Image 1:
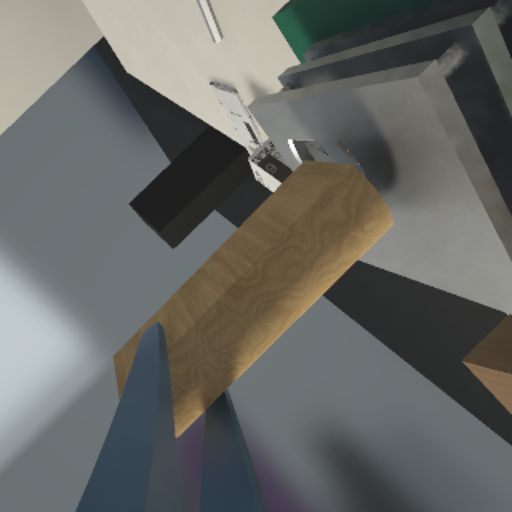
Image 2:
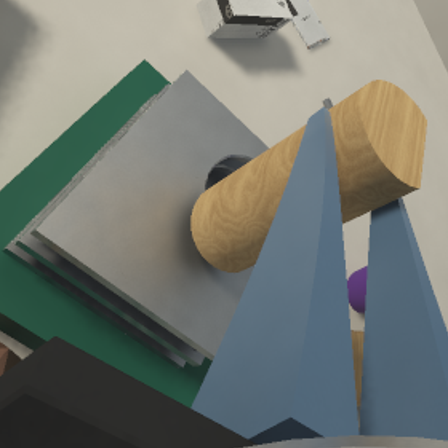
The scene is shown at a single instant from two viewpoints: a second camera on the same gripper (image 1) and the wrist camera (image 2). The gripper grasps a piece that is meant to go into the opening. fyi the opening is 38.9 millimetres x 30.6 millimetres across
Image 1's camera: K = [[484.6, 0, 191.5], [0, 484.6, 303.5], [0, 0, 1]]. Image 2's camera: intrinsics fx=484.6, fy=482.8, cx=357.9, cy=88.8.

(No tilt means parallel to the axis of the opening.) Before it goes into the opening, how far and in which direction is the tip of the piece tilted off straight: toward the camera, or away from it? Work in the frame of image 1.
5.1° toward the camera
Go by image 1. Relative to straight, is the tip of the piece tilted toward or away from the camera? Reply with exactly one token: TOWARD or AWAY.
TOWARD
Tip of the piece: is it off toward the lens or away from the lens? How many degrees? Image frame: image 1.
Toward the lens, 5.1°
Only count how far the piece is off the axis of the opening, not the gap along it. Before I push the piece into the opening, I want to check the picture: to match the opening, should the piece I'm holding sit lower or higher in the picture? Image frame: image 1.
higher
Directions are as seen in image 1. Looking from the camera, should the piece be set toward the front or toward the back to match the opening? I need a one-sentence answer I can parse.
It should be set toward the back.
